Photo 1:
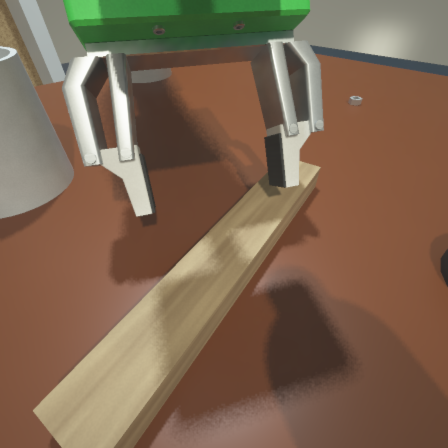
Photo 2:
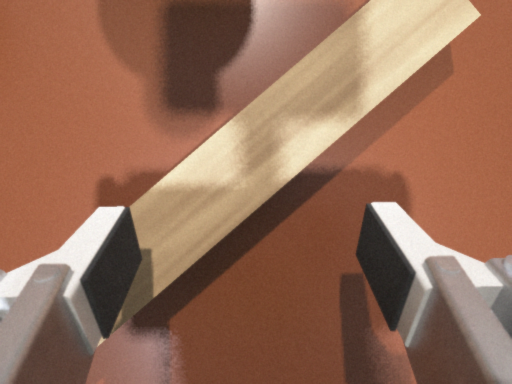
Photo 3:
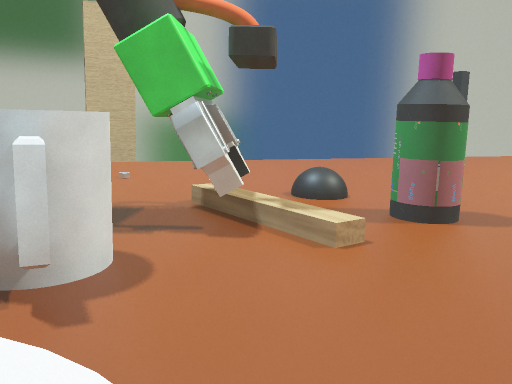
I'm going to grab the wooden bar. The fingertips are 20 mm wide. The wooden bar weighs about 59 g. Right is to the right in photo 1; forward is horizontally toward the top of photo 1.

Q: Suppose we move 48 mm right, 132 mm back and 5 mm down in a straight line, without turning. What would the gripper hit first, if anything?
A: The bottle
